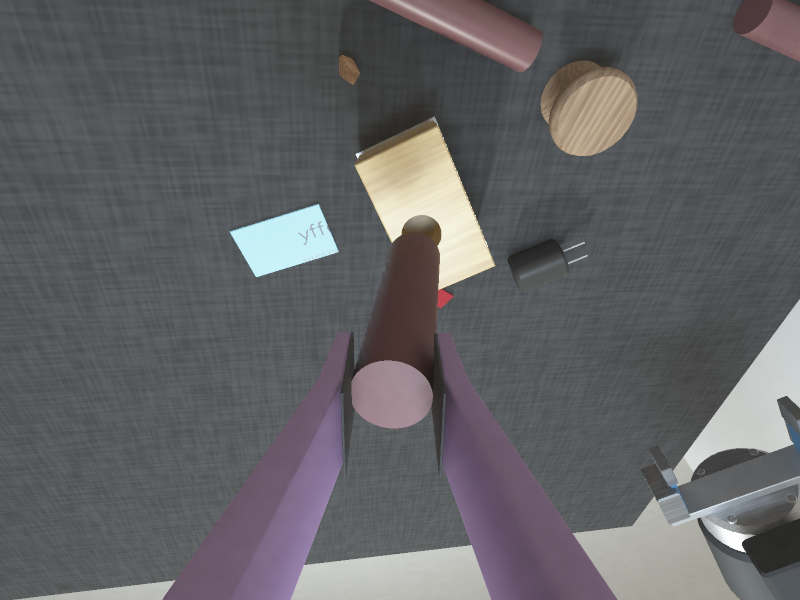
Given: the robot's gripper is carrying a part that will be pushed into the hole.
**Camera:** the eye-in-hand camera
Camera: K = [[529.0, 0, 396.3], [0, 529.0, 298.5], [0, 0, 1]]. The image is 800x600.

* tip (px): (414, 256)
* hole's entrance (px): (421, 234)
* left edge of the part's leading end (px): (388, 256)
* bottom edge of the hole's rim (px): (421, 254)
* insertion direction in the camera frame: [0.00, -0.38, 0.92]
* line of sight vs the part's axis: 23°
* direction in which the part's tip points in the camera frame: [0.09, -0.45, 0.89]
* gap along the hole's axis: 71.9 mm
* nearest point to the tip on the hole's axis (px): (428, 279)
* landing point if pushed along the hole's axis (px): (410, 216)
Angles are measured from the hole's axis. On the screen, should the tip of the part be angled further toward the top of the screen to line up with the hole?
No
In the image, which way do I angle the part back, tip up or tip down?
Tip down
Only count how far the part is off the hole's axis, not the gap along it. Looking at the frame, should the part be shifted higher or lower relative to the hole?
Lower
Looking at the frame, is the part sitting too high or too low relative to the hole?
Too high
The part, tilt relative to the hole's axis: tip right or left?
right
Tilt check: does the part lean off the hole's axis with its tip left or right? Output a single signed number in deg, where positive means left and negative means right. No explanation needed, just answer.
-5
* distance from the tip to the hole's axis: 12.1 mm
